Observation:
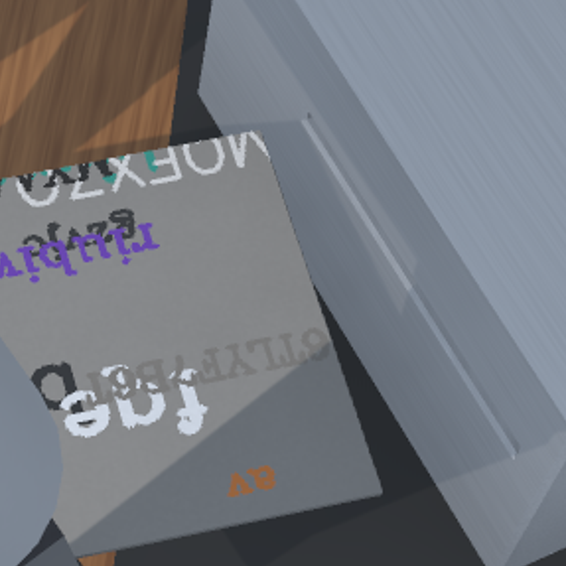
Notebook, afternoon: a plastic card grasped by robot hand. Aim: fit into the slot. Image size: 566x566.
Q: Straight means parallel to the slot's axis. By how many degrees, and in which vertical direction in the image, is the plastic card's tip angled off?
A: 11° down
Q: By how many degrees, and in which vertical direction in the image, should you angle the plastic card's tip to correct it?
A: 11° up
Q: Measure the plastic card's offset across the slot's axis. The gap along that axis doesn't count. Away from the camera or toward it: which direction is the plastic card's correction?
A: Away from the camera.
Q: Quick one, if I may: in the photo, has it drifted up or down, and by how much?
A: Up, 0.8 mm
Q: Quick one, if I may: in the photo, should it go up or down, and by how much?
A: Down, 0.8 mm
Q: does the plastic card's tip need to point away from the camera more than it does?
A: yes
